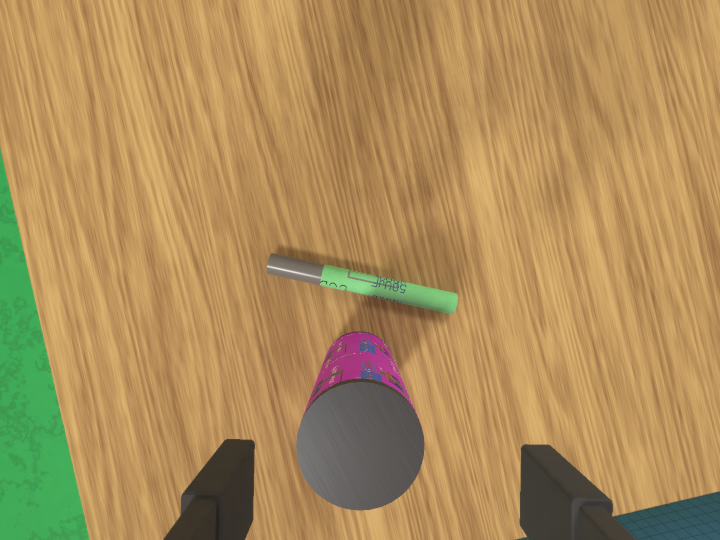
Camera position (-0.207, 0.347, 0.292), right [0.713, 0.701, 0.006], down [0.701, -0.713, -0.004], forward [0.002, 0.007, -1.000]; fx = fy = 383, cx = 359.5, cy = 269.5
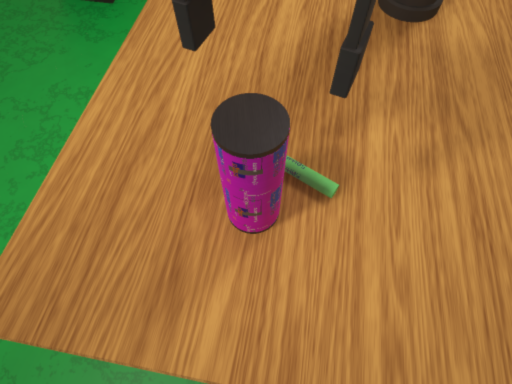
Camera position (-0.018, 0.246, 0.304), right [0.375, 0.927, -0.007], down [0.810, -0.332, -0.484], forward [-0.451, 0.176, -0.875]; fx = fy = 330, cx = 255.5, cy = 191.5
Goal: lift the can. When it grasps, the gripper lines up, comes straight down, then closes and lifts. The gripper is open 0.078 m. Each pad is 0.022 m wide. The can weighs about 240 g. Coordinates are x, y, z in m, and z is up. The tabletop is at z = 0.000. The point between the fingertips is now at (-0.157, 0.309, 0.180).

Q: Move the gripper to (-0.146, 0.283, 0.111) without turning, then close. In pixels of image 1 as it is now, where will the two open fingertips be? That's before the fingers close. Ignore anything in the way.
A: (272, 458) and (437, 460)

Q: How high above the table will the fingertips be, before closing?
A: 0.111 m

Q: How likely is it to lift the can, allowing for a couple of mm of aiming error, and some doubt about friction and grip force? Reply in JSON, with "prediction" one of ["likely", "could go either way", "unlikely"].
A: {"prediction": "likely"}

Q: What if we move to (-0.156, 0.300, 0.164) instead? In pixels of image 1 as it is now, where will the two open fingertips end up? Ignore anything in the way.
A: (250, 478) and (483, 482)

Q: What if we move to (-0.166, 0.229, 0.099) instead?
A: (174, 496) and (329, 498)

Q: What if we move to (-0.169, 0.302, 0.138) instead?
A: (249, 416) and (443, 419)

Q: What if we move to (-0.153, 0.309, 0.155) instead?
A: (282, 451) and (499, 455)

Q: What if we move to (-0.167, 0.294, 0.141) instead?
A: (236, 438) and (434, 441)

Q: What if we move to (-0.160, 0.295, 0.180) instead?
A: (213, 507) and (479, 512)
